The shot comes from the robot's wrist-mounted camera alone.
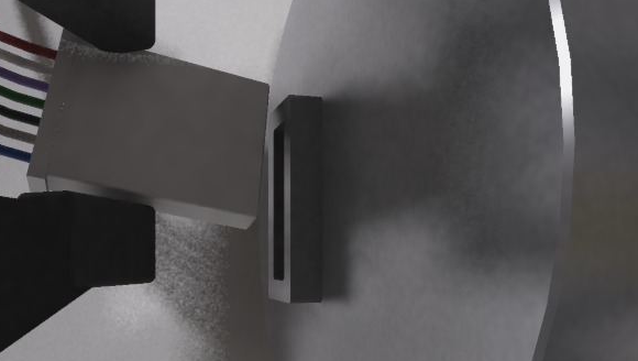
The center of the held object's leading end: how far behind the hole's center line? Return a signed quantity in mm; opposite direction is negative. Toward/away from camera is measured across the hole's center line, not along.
2.5
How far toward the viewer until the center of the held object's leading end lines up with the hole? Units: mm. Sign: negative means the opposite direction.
2.5
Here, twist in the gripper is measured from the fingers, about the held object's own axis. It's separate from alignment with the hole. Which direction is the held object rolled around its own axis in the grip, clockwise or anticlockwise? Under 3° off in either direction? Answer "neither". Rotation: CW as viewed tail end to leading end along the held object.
anticlockwise
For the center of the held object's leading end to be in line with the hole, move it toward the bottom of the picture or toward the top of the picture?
down
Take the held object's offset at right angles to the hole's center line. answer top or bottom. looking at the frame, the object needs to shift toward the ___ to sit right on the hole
bottom
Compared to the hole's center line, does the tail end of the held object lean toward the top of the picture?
yes
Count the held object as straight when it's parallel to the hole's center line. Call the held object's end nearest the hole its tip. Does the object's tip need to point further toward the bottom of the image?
No
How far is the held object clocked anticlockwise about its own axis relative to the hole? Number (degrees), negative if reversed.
17
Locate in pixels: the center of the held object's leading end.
[259, 155]
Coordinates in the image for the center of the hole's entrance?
[278, 202]
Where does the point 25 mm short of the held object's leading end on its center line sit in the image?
[70, 111]
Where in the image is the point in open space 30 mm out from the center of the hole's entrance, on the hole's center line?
[43, 197]
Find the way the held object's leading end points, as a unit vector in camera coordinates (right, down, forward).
[0.95, 0.17, 0.25]
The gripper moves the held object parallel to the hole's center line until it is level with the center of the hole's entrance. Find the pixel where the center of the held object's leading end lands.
[275, 156]
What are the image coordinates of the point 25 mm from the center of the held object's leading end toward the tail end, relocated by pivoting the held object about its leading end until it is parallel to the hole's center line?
[68, 147]
